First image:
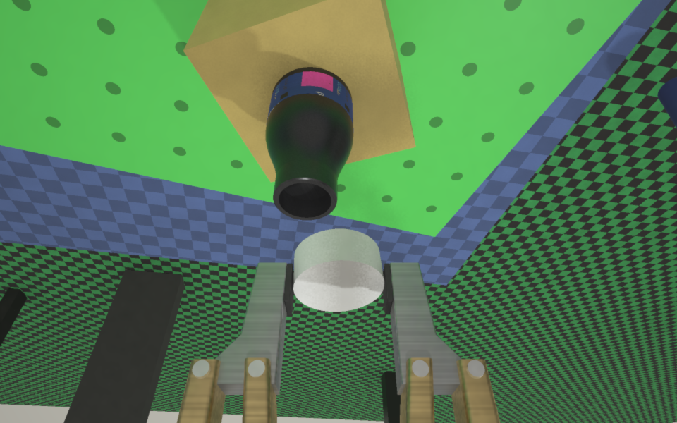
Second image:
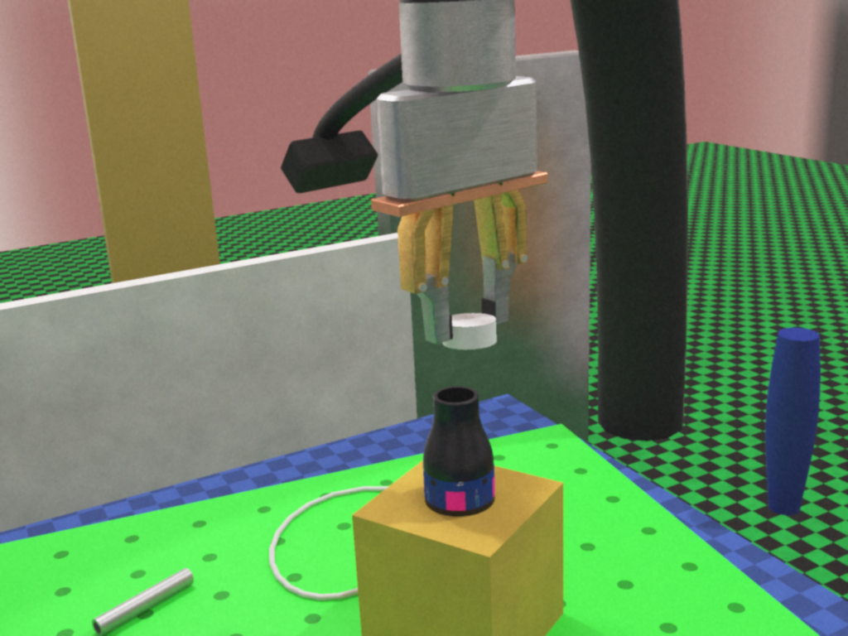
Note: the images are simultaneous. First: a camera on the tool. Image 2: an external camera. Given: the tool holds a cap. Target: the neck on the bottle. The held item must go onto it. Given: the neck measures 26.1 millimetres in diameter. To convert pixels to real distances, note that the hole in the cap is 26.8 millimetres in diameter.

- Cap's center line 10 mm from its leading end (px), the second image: (468,325)
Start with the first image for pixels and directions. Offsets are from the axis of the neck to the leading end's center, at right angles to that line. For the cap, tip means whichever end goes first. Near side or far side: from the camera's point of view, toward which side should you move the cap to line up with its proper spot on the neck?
Far side
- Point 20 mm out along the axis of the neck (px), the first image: (302,241)
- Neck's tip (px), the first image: (305,201)
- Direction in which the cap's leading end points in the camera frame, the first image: [-0.06, -0.71, 0.70]
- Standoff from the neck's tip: 27.9 mm
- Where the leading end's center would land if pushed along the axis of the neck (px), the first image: (337,198)
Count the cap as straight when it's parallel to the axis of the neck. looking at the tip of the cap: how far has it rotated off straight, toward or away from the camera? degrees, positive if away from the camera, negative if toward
+4°
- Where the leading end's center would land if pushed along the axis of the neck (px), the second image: (471,387)
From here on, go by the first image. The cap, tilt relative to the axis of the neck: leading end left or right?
Left
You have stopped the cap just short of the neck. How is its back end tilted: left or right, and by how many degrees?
Right, 3°
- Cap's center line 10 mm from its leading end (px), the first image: (338,279)
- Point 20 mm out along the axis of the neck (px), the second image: (454,362)
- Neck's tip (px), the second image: (455,394)
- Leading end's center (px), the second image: (469,342)
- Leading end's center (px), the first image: (337,256)
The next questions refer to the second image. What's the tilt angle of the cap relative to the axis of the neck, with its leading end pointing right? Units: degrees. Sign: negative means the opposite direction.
0
